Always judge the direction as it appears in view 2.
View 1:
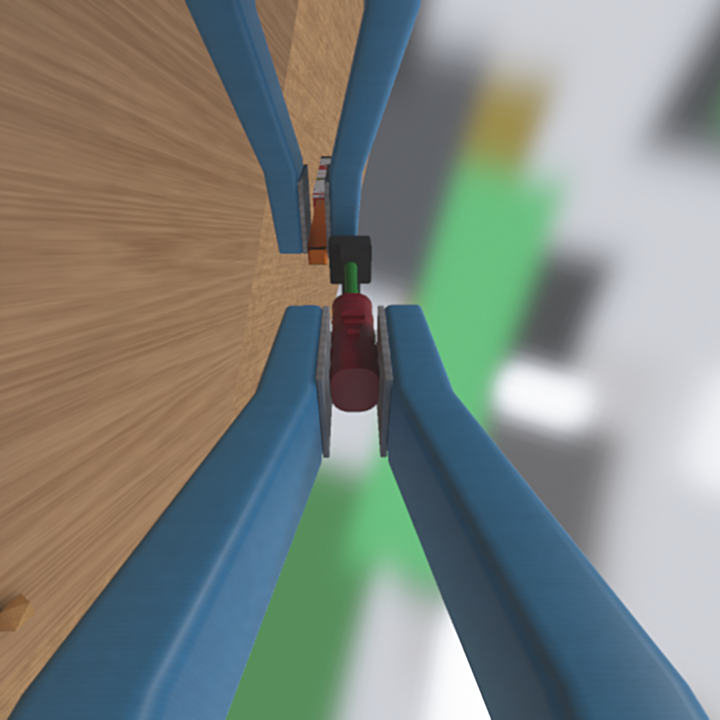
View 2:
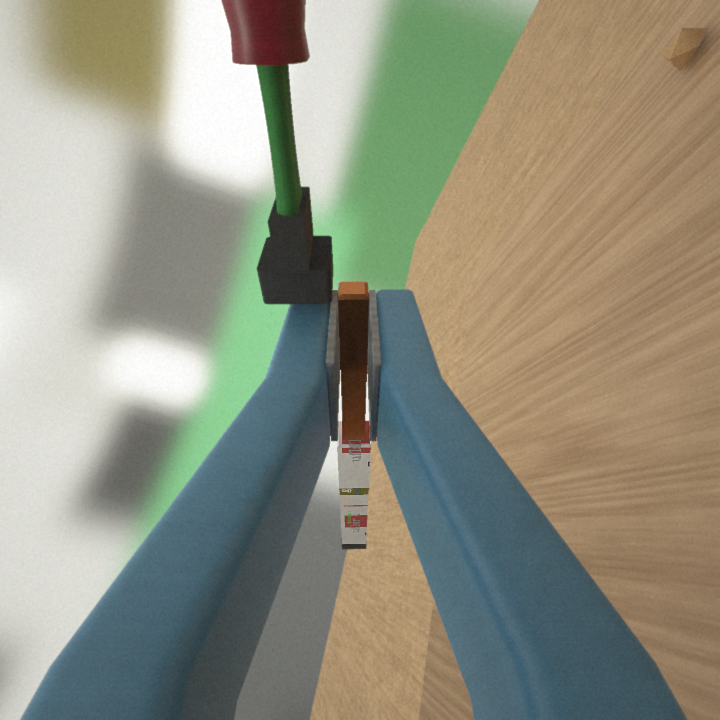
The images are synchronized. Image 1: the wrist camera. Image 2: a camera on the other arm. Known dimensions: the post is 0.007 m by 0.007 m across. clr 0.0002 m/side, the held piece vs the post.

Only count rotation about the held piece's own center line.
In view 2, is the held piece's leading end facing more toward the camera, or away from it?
Away
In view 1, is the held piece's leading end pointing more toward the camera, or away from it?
Away
